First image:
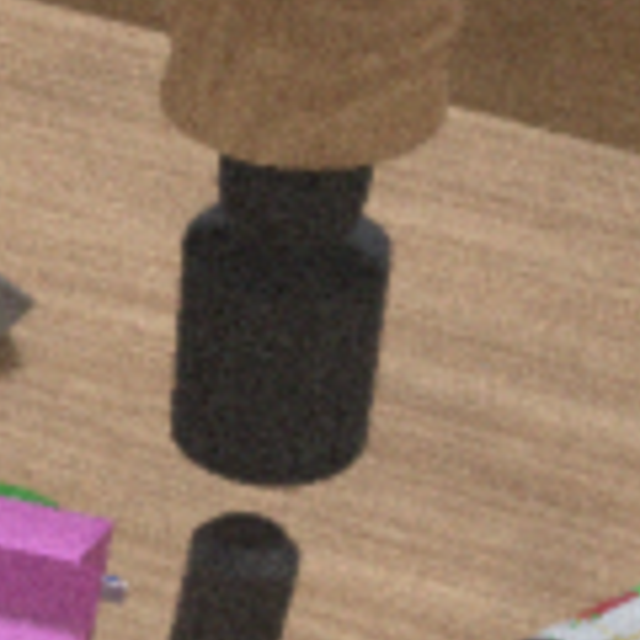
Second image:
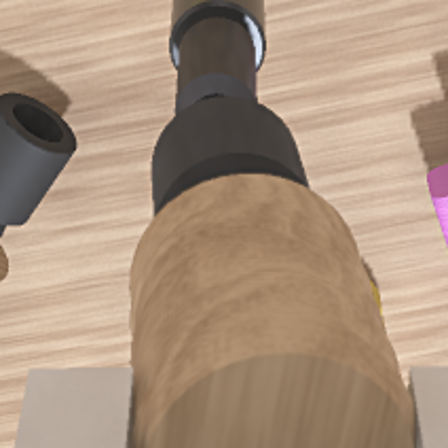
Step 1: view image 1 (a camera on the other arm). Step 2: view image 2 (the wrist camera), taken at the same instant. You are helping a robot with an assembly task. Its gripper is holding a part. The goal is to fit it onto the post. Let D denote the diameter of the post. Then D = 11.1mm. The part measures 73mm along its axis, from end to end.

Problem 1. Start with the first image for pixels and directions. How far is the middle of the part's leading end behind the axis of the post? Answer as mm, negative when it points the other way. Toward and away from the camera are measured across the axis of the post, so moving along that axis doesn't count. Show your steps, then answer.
The first image: leading end at [268, 431], post at [250, 530]
The second image: leading end at [225, 167], post at [216, 118]
Let g be the gap along the axis, d the offset away from the first image's camera, and s the offset to the right in the first image
s ≈ -0.5 mm
In the first image it looks 9.6 mm out along the axis: 0.85 g + 0.52 d = 9.6
In the second image it looks 6.1 mm out along the axis: 0.44 g + 0.84 d + 0.32 s = 6.1
Solving: g = 9.9 mm, d = 2.3 mm
Answer: 2.3
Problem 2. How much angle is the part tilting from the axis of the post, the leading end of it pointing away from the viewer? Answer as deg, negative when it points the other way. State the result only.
6
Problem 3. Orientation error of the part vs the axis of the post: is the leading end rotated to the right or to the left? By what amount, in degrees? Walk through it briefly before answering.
Leading end at [268, 431]
30 mm back along its center line: [296, 150]
If it were straight, that would be at [336, 142]
The difference has a component of 36.0 px to the left
At about 11.33 px/mm, that's 36.0 / 11.33 = 3.2 mm
Its back end leans asin(3.2 / 30) = 6° that way, so its leading end points to the right
Answer: right, 6°
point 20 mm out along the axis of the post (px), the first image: [292, 351]
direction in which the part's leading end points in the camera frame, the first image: [0.00, 0.74, 0.67]
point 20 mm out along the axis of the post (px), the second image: [214, 192]
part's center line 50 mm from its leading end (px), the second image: [257, 349]
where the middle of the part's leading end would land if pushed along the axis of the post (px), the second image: [225, 132]
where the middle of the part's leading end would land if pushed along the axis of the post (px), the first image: [248, 517]
